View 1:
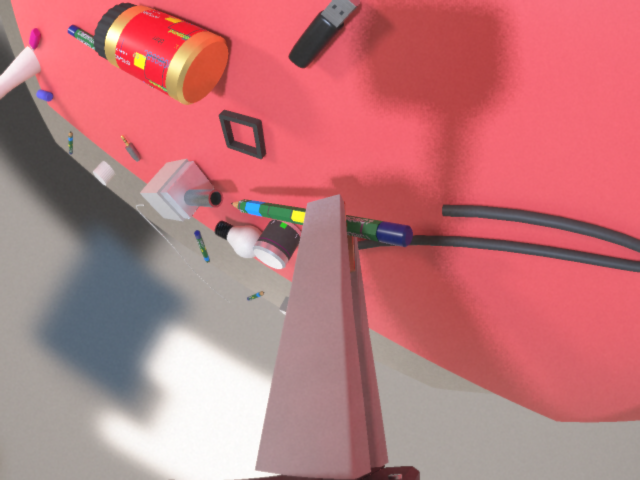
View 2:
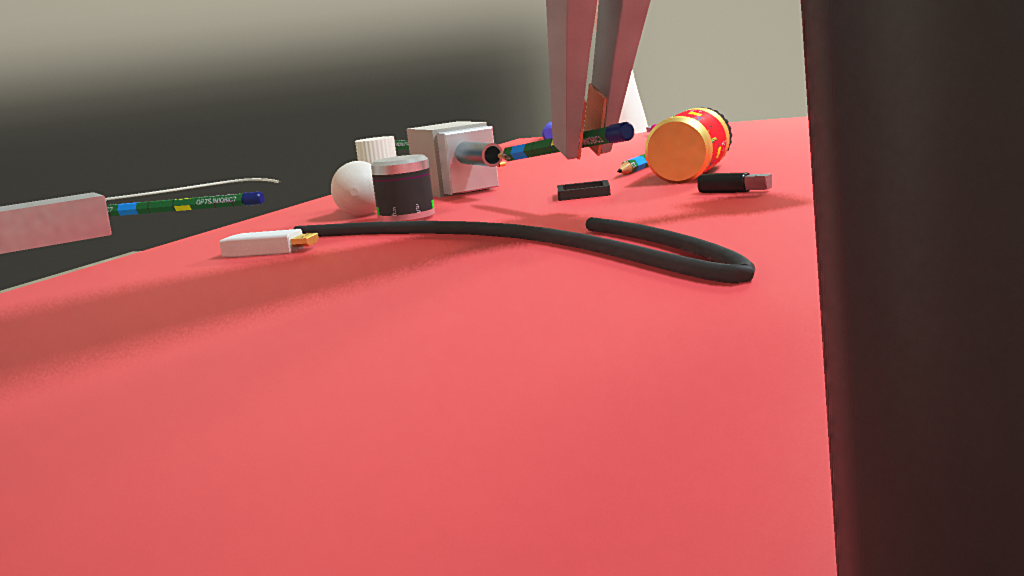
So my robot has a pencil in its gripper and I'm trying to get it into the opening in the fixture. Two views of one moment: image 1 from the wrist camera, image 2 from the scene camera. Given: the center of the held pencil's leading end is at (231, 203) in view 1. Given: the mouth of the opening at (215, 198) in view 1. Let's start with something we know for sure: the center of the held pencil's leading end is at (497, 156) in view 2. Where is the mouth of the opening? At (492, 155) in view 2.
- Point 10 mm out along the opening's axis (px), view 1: (223, 198)
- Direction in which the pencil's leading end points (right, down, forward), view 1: [-0.75, -0.17, 0.64]
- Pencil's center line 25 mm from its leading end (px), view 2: (517, 152)
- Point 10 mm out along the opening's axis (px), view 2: (499, 155)
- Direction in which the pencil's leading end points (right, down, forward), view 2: [-0.46, -0.01, 0.89]
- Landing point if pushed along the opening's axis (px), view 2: (485, 155)
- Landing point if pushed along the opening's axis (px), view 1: (219, 202)
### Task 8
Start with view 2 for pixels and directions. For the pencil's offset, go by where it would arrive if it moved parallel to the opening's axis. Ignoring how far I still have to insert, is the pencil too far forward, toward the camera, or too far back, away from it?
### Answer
It's too far forward.
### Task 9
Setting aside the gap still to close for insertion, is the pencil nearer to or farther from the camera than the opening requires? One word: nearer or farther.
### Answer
nearer
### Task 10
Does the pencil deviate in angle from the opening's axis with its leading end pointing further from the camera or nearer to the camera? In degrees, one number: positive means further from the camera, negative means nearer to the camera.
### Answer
-1
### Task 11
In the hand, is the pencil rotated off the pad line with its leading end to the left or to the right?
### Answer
Left
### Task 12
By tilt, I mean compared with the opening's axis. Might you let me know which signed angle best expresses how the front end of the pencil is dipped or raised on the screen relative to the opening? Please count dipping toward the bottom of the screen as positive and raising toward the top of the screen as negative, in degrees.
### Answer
+7°
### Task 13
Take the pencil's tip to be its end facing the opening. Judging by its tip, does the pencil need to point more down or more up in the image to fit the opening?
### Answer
up
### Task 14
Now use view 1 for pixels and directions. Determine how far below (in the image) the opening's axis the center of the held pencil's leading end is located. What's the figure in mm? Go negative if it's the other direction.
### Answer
3.2
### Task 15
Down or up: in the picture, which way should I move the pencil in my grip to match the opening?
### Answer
up
